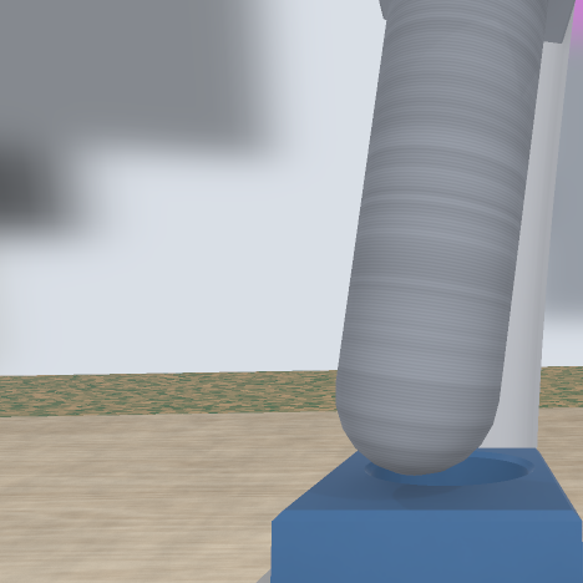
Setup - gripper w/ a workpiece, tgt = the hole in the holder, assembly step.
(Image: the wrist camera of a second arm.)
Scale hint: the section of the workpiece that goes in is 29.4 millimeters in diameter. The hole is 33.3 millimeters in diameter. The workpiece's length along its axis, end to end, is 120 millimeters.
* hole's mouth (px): (450, 465)
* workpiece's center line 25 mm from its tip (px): (426, 333)
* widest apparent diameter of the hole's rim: 158 px
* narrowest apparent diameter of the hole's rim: 33 px
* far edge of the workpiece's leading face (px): (408, 467)
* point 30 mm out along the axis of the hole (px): (450, 324)
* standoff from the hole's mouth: 2.6 mm
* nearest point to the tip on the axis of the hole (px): (450, 453)
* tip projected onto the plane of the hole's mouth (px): (408, 485)

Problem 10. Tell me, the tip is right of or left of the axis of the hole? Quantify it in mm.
8.1 mm left

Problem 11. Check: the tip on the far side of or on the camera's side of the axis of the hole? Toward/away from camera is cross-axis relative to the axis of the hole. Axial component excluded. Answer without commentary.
camera's side

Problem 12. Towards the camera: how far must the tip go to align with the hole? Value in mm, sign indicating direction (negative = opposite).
-17.2

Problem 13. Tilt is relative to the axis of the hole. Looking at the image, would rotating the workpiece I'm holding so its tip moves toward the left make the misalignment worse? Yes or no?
Yes

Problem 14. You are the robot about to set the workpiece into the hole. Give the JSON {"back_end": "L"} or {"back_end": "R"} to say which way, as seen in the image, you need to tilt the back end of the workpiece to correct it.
{"back_end": "L"}
